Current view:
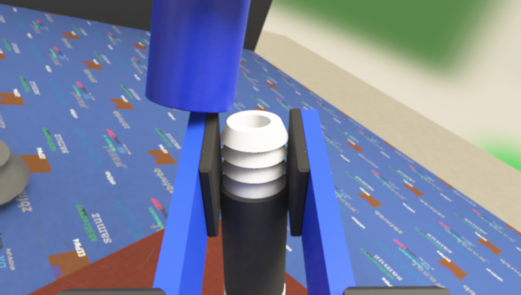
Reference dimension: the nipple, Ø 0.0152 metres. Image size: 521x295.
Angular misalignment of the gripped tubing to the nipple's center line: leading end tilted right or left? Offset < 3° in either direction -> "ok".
left
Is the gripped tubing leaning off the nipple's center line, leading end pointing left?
yes
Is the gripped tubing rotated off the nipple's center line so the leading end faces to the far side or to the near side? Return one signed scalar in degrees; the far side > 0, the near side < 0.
-9
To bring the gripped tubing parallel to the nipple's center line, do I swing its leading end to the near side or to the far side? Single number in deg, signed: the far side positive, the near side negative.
9
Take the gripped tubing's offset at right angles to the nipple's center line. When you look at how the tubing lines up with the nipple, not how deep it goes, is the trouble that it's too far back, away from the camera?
Yes
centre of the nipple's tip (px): (254, 121)
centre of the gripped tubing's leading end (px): (190, 101)
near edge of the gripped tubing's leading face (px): (188, 111)
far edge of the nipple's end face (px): (251, 110)
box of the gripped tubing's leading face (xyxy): [145, 91, 232, 113]
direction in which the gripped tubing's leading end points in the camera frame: [-0.17, 0.94, 0.29]
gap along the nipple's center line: 0.27 cm
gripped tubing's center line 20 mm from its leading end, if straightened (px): (182, 9)
